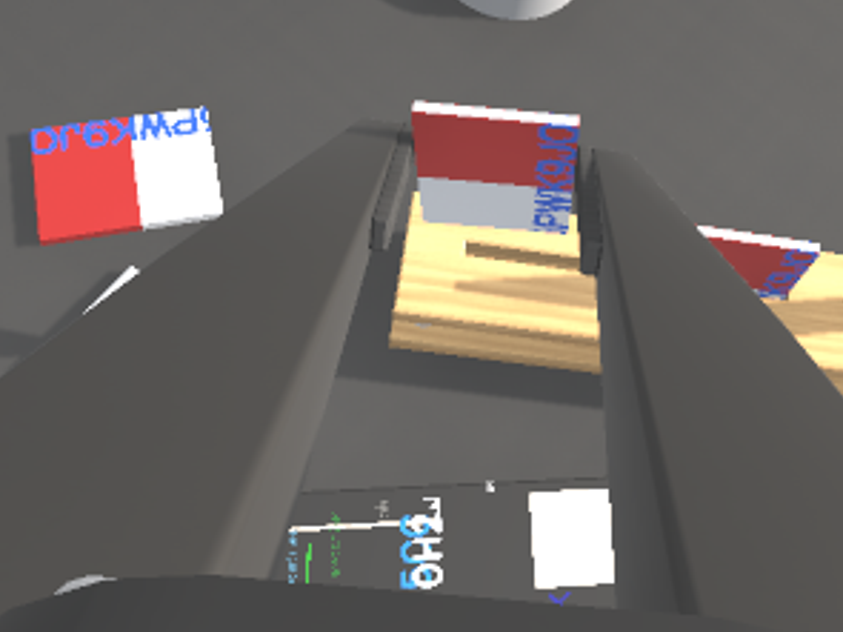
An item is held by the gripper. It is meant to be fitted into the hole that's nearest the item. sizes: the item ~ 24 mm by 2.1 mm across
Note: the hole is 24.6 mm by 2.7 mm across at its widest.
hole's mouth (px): [532, 256]
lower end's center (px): [496, 223]
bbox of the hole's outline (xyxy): [464, 240, 597, 272]
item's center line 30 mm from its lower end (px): [496, 121]
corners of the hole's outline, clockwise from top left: [466, 240], [597, 259], [597, 272], [464, 254]
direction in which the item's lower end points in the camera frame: [-0.09, 0.53, 0.84]
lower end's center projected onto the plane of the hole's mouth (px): [482, 275]
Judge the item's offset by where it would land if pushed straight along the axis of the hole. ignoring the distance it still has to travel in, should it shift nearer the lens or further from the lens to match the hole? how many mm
further from the lens, 6.5 mm
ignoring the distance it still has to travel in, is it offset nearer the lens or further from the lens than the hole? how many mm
nearer the lens, 6.5 mm
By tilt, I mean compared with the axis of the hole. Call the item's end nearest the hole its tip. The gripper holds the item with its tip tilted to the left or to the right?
The tip is tilted to the right.
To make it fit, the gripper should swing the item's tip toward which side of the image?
Left
